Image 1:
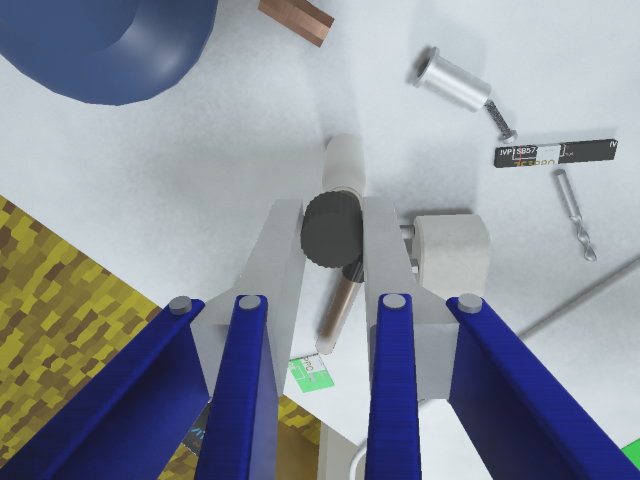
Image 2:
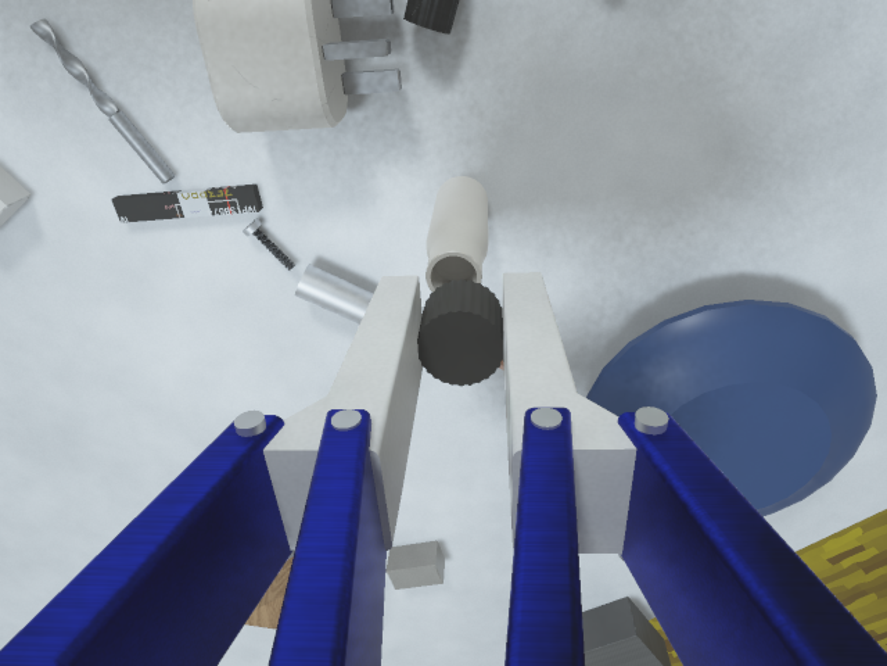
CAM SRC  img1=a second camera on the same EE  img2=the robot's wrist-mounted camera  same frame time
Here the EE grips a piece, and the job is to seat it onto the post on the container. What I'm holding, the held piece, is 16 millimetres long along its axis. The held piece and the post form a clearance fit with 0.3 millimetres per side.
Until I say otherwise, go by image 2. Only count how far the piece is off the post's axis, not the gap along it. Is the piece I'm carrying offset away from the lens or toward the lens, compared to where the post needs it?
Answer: It's offset away from the lens.
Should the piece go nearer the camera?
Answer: Yes
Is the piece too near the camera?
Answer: No
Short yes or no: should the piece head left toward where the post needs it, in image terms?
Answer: Yes
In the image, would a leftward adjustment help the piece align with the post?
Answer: Yes
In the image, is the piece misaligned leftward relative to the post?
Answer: No
